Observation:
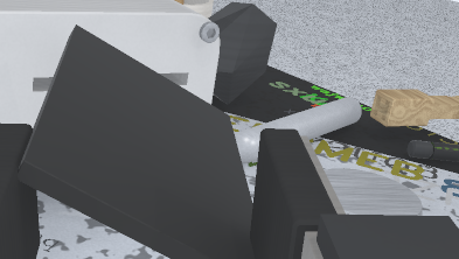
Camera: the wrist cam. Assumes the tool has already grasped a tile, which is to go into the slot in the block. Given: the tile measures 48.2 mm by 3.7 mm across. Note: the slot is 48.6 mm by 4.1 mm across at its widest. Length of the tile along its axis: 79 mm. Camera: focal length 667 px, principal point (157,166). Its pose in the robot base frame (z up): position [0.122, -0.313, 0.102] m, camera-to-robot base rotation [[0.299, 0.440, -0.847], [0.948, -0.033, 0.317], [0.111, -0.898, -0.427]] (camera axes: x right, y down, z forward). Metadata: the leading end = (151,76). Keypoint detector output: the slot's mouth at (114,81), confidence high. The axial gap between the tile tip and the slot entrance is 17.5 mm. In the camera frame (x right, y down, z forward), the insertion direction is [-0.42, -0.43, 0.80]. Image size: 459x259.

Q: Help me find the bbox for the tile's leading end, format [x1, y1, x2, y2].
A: [69, 24, 229, 125]
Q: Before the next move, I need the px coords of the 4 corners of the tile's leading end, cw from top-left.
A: (76,24), (229,115), (221,125), (69,36)
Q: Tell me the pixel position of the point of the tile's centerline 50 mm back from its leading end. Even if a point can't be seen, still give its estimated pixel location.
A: (151,159)
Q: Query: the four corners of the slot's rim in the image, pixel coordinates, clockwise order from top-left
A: (33,77), (188,72), (186,85), (32,91)
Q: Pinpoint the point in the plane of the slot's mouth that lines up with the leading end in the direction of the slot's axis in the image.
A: (126,57)
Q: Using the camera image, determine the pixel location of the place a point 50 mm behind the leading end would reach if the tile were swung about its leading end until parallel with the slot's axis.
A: (250,154)
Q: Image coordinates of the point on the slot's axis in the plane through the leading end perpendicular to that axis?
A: (138,102)
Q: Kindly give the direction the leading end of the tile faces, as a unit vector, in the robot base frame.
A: [-0.96, 0.29, 0.03]
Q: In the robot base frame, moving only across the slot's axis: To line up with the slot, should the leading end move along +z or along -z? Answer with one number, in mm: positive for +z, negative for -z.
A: -7.3
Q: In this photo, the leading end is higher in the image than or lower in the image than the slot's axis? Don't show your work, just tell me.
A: higher
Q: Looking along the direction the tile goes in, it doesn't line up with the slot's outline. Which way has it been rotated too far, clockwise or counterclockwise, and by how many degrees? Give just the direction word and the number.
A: clockwise 25
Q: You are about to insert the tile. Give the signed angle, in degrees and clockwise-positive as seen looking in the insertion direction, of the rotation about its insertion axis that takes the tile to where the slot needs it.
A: -25°
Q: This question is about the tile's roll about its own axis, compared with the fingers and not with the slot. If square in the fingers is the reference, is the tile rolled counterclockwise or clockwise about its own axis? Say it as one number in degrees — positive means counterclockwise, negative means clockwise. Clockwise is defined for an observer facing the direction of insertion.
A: -31
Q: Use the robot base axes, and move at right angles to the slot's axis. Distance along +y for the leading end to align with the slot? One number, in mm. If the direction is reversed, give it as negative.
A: -3.2
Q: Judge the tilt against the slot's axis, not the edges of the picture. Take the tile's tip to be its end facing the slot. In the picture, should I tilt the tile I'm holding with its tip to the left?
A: Yes
